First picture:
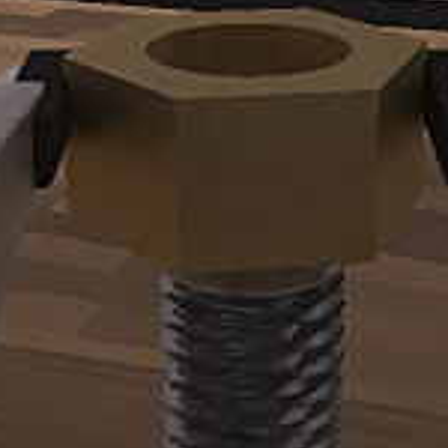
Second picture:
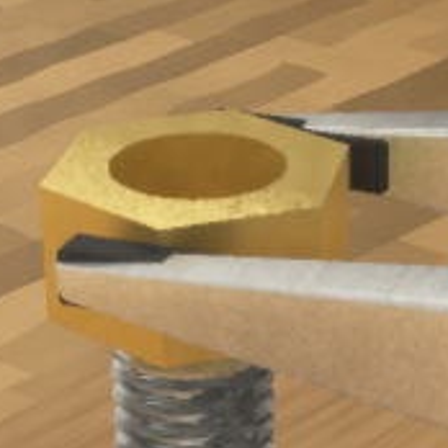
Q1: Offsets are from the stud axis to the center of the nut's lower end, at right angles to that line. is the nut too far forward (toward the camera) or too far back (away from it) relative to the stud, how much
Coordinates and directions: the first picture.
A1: too far forward, 2 mm

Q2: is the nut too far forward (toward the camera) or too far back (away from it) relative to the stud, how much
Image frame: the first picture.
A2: too far forward, 2 mm
